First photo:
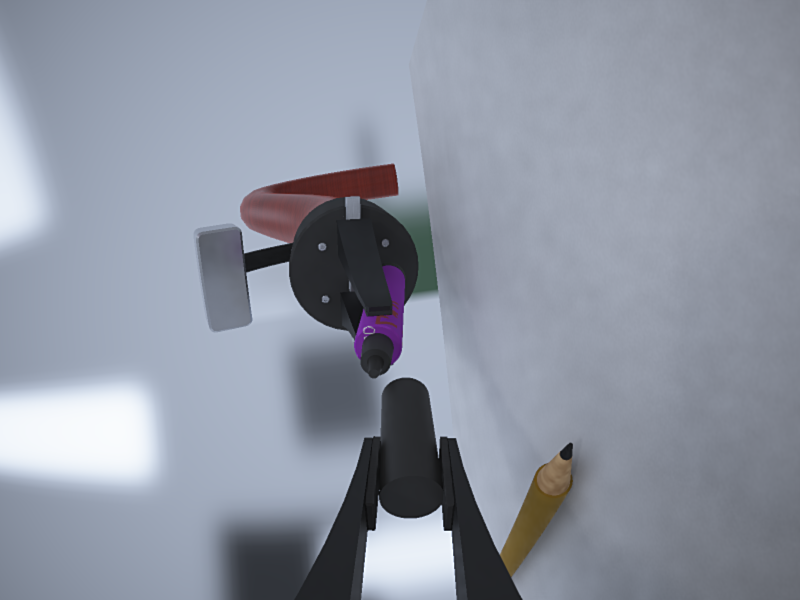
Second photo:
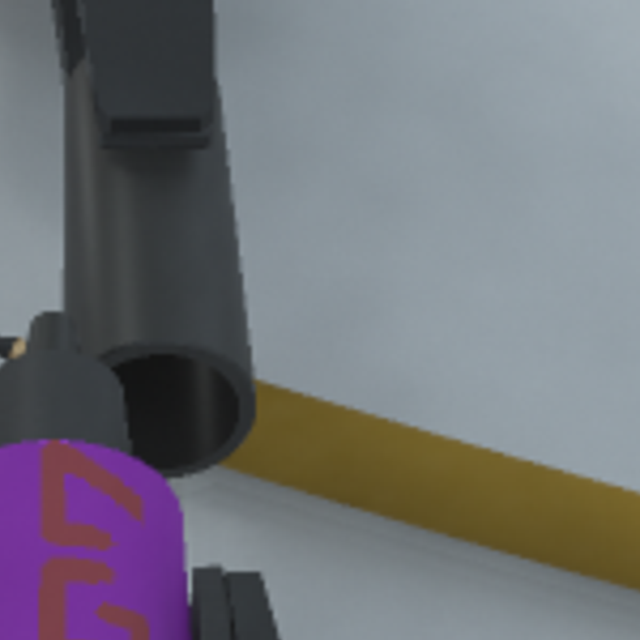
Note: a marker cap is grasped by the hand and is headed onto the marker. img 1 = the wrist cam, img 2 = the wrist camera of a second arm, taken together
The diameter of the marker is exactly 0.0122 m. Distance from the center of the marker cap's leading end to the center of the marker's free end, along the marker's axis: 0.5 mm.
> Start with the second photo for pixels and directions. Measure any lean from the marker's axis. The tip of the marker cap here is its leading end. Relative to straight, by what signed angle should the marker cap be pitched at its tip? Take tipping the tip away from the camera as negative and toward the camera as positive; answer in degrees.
-3°
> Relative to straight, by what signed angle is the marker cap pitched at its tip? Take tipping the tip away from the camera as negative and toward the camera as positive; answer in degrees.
+3°
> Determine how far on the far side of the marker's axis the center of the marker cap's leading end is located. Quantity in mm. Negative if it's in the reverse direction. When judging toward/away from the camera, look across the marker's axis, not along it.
11
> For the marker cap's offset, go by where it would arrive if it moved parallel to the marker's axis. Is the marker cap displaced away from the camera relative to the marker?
Yes
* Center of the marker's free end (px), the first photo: (373, 373)
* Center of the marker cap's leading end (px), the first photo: (405, 397)
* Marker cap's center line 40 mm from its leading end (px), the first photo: (410, 477)
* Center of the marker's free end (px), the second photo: (52, 327)
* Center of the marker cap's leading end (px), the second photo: (159, 414)
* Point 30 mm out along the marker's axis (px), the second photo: (51, 107)
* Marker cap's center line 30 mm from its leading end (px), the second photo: (148, 203)
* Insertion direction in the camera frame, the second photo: [0.00, 0.54, -0.84]
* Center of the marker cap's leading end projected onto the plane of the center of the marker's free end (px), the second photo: (159, 418)
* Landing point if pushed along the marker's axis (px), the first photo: (405, 396)
